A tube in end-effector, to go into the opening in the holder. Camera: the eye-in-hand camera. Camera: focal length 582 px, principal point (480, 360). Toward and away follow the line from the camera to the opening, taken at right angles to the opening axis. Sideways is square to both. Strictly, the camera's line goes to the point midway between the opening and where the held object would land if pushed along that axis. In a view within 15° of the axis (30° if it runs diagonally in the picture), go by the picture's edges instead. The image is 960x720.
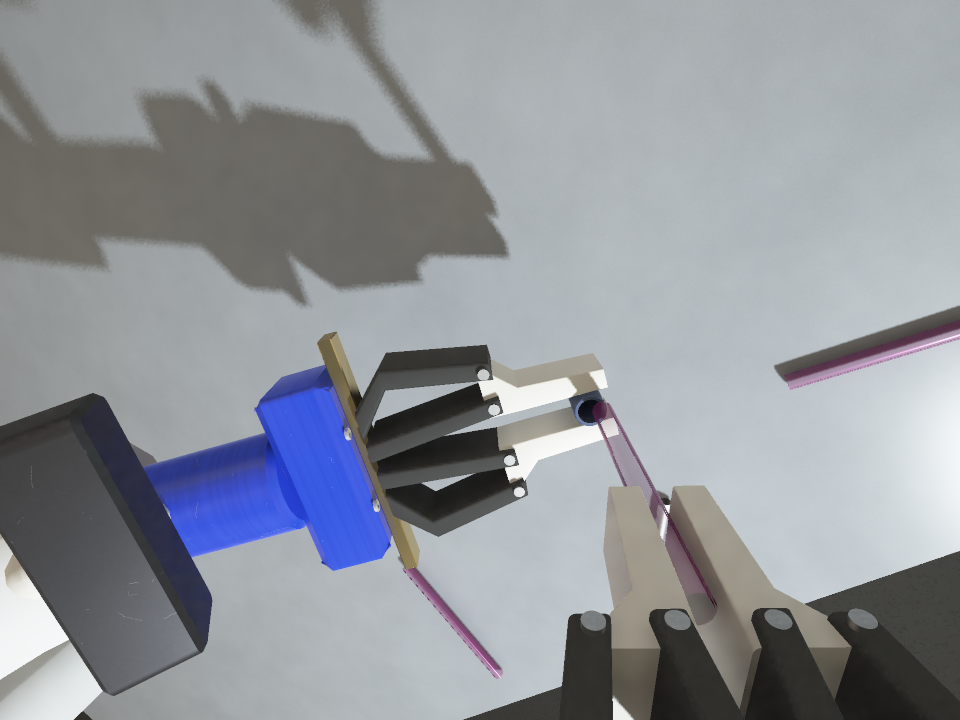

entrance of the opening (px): (590, 411)
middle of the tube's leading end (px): (602, 410)
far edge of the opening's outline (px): (595, 421)

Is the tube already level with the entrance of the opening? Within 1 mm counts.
yes
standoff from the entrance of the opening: 0 mm
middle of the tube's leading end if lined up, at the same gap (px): (590, 411)
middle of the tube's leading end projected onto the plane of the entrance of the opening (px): (602, 410)

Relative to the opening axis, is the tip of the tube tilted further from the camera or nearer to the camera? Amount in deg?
further, 3°

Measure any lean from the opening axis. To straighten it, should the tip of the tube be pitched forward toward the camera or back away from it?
The tip should be pitched forward toward the camera.

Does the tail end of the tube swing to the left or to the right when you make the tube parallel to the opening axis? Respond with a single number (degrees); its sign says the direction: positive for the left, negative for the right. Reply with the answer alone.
0

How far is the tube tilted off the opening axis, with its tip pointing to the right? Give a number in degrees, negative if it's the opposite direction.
0
